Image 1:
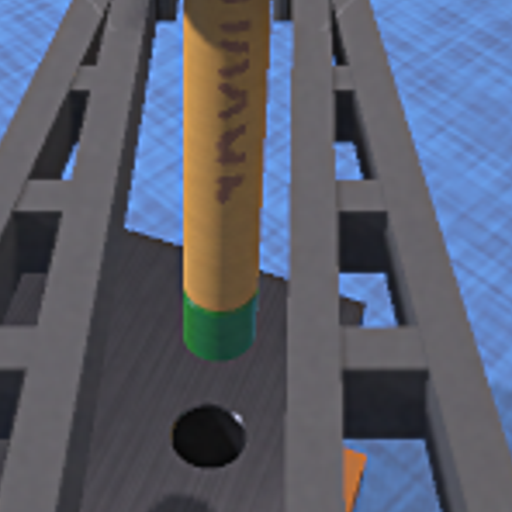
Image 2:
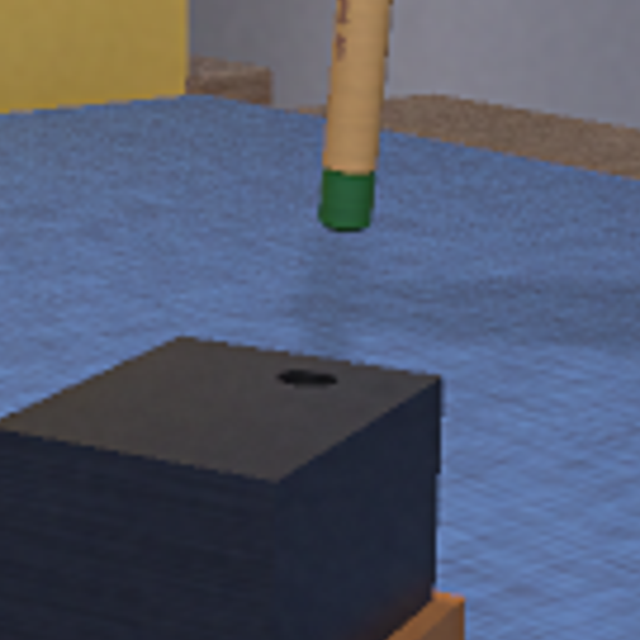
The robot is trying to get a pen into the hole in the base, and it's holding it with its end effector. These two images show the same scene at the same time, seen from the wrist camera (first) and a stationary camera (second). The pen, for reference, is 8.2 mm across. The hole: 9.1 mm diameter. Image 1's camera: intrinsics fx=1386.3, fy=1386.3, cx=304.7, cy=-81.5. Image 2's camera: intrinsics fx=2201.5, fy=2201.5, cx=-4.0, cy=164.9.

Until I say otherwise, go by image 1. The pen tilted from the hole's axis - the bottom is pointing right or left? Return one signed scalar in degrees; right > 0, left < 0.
3
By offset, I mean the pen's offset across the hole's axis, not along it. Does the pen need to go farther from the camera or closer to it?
Farther from the camera, by 5 mm.
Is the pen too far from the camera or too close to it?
Too close to the camera, by 5 mm.
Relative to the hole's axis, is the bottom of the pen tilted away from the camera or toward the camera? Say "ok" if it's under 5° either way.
ok
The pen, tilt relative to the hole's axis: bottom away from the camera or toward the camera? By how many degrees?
away, 3°
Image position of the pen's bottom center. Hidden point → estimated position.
[219, 336]
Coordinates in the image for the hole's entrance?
[208, 435]
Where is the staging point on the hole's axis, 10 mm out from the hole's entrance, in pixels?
[213, 382]
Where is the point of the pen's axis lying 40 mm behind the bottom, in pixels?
[225, 72]
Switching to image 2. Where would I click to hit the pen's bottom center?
[344, 227]
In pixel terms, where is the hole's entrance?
[306, 378]
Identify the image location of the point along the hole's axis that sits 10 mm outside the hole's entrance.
[308, 315]
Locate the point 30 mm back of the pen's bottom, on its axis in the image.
[361, 33]
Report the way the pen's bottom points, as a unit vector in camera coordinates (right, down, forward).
[-0.05, 0.97, 0.24]
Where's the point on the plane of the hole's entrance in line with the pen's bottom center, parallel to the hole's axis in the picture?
[339, 380]
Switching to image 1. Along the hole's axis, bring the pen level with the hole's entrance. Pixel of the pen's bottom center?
[205, 470]
